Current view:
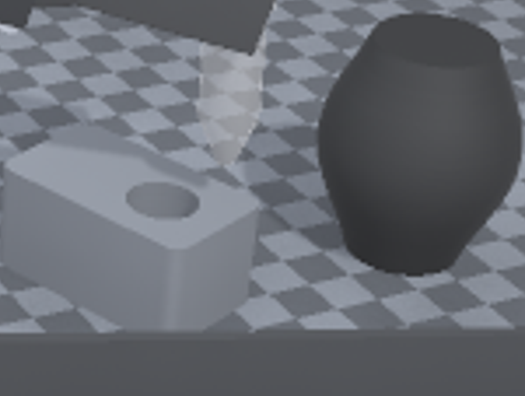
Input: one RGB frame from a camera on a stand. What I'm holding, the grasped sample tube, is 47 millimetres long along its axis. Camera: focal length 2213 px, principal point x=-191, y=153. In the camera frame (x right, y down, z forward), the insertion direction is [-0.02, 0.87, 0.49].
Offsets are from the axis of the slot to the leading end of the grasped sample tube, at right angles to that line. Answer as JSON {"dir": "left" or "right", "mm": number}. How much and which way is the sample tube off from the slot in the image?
{"dir": "right", "mm": 10.8}

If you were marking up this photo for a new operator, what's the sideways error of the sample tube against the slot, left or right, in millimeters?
Right, 10.8 mm

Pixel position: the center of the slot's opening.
x=162, y=200

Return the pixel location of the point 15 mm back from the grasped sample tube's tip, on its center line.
x=230, y=91

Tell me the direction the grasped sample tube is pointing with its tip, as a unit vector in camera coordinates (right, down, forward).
[0.02, 0.89, 0.45]

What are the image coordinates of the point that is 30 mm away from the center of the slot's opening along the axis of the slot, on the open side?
x=177, y=60

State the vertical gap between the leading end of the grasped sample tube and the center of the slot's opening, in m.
0.0084

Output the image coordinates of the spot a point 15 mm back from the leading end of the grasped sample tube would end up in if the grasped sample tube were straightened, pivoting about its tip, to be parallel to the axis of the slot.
x=233, y=93

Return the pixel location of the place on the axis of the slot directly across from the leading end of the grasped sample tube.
x=166, y=161
